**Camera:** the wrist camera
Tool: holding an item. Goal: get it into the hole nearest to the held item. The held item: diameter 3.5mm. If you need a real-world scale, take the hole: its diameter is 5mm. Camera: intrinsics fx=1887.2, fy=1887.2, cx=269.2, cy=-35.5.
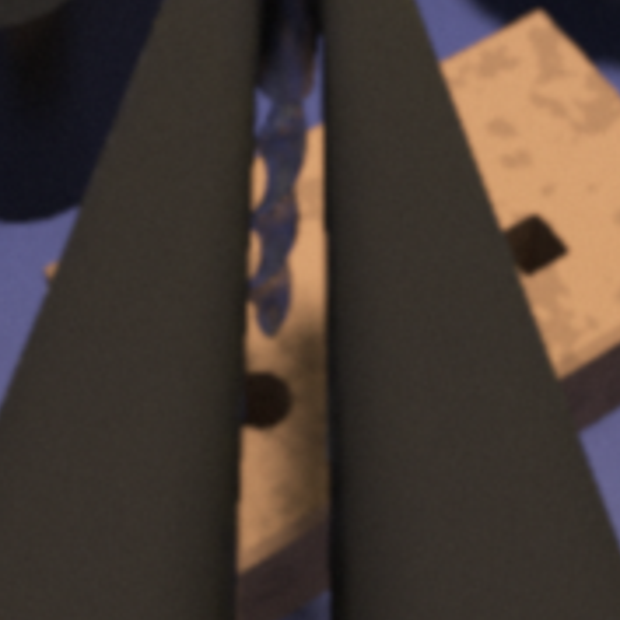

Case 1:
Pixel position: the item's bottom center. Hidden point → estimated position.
(265, 317)
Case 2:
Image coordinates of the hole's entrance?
(260, 400)
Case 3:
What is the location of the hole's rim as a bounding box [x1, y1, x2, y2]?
[227, 370, 293, 430]
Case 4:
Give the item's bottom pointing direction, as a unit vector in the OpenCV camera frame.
[-0.05, 0.66, 0.75]
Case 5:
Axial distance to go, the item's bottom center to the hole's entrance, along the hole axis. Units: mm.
9.9 mm
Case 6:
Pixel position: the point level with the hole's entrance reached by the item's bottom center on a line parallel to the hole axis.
(265, 385)
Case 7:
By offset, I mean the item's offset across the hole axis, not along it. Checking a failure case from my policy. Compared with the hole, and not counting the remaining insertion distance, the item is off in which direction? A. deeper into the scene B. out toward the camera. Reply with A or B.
A
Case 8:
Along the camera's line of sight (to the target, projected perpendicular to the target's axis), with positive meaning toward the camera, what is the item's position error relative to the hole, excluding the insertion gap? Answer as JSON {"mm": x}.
{"mm": -1.2}
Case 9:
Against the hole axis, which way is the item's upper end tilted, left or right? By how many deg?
right, 3°
